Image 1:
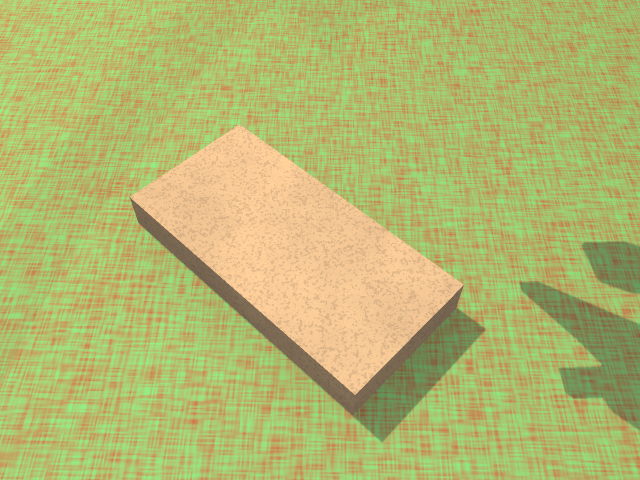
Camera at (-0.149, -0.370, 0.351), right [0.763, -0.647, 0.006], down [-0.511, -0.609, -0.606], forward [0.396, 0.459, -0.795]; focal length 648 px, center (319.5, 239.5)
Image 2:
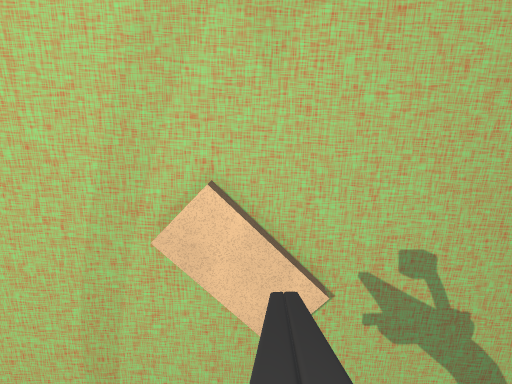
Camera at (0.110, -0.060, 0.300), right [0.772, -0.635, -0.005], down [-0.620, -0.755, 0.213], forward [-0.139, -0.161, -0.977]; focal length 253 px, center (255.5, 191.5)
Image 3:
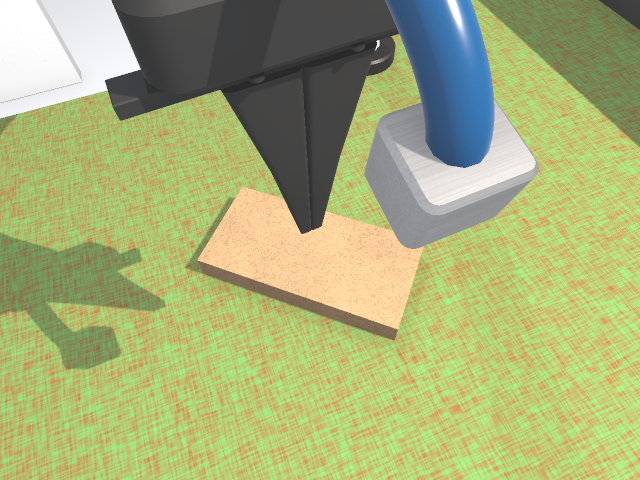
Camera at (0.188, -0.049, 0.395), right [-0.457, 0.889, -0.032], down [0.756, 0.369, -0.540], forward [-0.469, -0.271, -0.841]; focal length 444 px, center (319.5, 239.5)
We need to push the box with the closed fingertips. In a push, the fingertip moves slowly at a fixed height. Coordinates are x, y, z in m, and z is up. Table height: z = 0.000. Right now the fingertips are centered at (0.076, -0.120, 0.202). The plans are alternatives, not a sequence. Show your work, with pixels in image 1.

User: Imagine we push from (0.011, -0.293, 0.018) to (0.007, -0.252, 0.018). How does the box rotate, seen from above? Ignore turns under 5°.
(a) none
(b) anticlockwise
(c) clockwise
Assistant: Center of mass: (289, 251)
Path: (445, 370) to (389, 326)
Looking along the push, its line passes 0.001 m right of the center of mass.
That leaves almost no lever to turn it.
Answer: a

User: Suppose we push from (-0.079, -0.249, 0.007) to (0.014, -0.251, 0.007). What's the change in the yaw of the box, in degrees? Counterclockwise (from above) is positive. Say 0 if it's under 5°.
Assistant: Center of mass: (289, 251)
Path: (271, 420) to (394, 327)
Looking along the push, its line passes 0.081 m right of the center of mass.
Pushing on the right turns it counterclockwise.
Answer: 26
